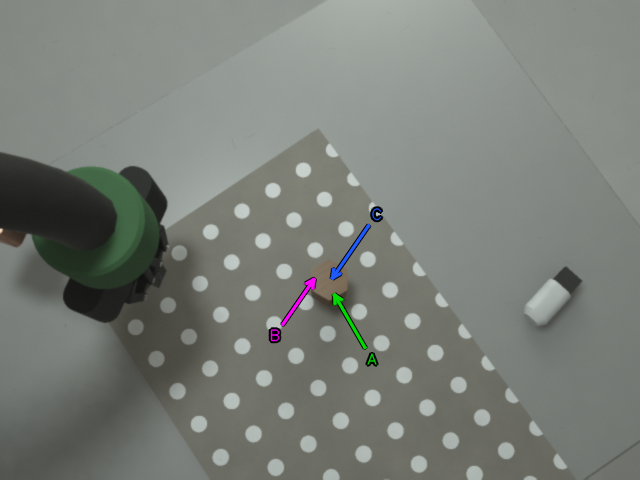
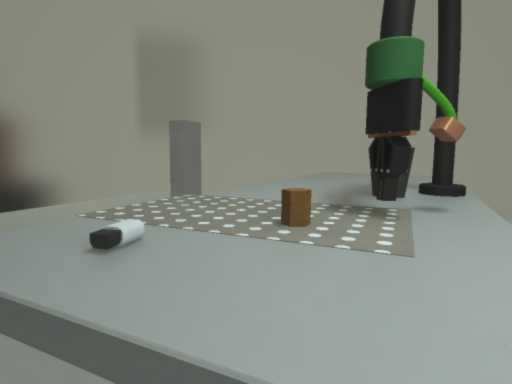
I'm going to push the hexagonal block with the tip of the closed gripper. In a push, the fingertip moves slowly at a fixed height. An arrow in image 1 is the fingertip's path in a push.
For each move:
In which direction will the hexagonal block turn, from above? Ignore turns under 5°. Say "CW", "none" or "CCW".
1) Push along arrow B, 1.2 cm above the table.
CW
